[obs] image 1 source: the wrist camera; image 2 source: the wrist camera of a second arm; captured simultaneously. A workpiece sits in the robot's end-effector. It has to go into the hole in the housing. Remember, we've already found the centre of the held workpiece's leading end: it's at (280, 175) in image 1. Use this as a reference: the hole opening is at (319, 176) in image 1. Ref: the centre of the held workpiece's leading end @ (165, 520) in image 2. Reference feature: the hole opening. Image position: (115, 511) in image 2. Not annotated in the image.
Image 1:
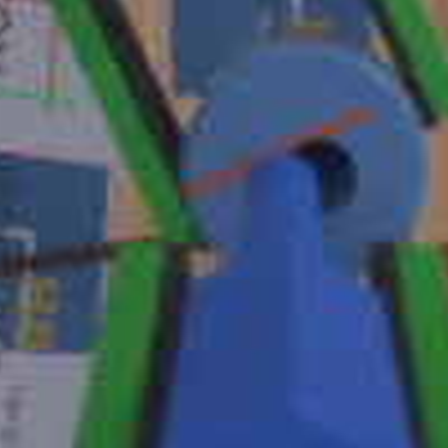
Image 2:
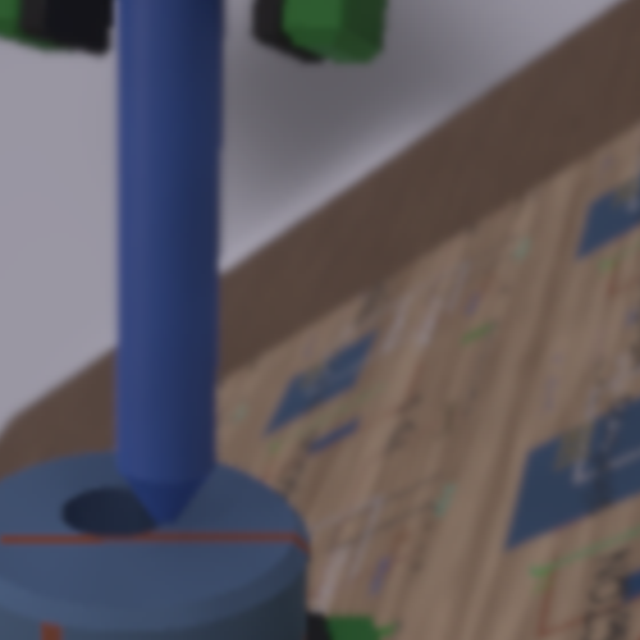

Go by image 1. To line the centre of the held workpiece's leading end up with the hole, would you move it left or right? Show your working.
Tip at (280, 175), hole at (319, 176)
Gap along the axis ≈ 0.2 mm
Pushed straight in, it lands at (280, 175)
Its miss has a component of 38.9 px left
Scale that way ≈ 9.36 px/mm
Offset = 38.9 / 9.36 = 4.2 mm
=> Right

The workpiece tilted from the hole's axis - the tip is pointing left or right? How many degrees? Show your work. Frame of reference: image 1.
Tip at (280, 175)
50 mm back along its center line: (281, 373)
If it were straight, that would be at (259, 313)
The difference has a component of 22.5 px right
At about 14.3 px/mm, that's 22.5 / 14.3 = 1.6 mm
Its rear end leans asin(1.6 / 50) = 2° that way, so its tip points left
=> Left, 2°

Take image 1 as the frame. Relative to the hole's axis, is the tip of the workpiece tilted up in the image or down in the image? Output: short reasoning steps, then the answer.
Tip at (280, 175)
50 mm back along its center line: (281, 373)
If it were straight, that would be at (259, 313)
The difference has a component of 59.9 px down in the image
At about 14.18 px/mm, that's 59.9 / 14.18 = 4.2 mm
Its rear end leans asin(4.2 / 50) = 5° that way, so its tip points up in the image
=> Up
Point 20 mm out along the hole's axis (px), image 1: (319, 218)
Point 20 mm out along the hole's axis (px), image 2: (112, 256)
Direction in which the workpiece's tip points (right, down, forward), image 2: [-0.01, 0.96, 0.28]
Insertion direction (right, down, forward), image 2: [0.00, 0.93, 0.37]
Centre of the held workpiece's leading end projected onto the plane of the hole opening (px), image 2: (165, 522)

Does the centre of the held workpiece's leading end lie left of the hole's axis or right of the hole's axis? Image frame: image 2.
Right

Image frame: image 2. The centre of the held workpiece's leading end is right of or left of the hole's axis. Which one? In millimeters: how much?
Right, 3.7 mm
